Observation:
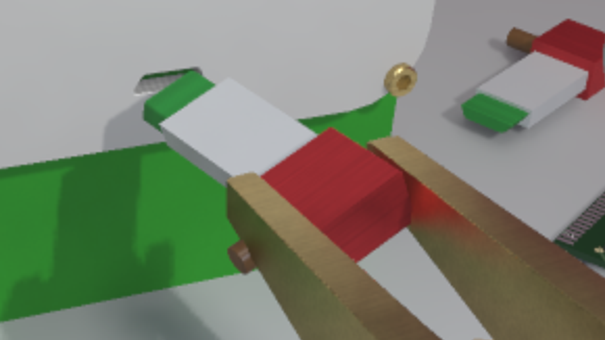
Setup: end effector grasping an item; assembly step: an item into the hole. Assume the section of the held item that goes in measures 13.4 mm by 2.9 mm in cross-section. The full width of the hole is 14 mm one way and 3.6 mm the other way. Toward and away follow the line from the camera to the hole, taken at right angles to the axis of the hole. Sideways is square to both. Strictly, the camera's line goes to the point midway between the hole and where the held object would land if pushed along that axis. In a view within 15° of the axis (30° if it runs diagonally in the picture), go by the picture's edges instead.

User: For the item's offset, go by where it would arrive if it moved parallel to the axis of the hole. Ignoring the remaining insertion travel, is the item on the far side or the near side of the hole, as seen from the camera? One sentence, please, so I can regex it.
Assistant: It is on the near side.
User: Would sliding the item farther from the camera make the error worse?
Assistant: No
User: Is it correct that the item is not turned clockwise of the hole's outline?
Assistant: Yes
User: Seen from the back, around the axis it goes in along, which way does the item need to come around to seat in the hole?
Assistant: Clockwise
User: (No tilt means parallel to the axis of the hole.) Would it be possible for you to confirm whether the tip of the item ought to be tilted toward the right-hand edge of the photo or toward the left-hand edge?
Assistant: It ought to be tilted toward the right-hand edge.
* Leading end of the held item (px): [170, 91]
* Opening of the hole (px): [170, 80]
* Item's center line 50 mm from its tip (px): [348, 213]
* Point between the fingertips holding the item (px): [309, 171]
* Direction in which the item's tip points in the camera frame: [-0.59, -0.43, 0.68]
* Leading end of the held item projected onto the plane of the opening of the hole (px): [144, 66]
